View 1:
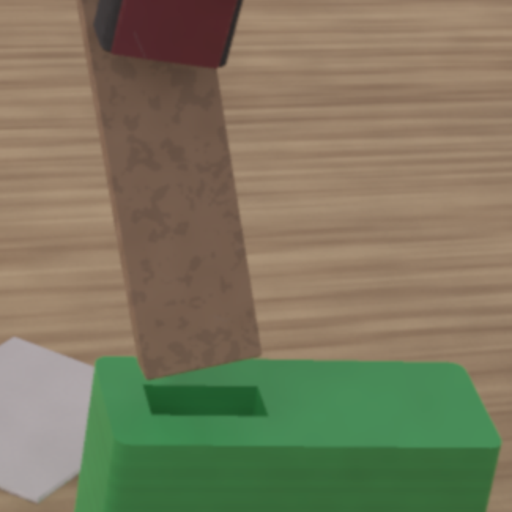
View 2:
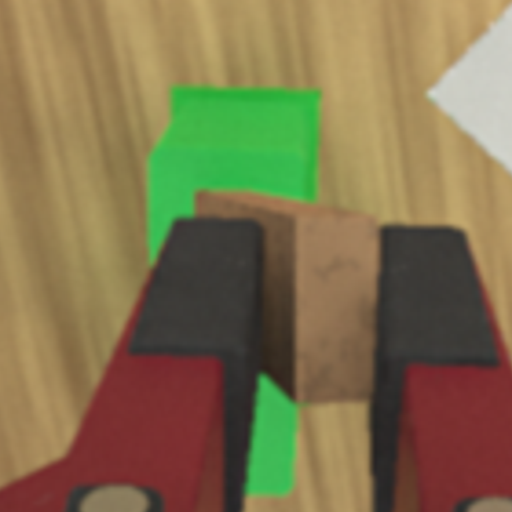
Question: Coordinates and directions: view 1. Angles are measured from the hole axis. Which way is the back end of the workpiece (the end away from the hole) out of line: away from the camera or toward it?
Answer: Away from the camera

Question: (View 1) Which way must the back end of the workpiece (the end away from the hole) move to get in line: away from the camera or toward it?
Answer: Toward it

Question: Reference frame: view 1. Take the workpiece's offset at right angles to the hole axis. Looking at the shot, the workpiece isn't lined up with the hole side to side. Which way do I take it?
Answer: Right

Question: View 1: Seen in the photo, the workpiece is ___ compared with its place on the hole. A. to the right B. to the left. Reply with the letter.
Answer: B

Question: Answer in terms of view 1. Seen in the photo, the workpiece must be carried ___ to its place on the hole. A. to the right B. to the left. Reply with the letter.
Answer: A

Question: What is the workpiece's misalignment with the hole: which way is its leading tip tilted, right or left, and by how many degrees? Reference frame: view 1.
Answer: Right, 18 degrees

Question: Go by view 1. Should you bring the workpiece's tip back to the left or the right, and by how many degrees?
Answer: The left, 18°
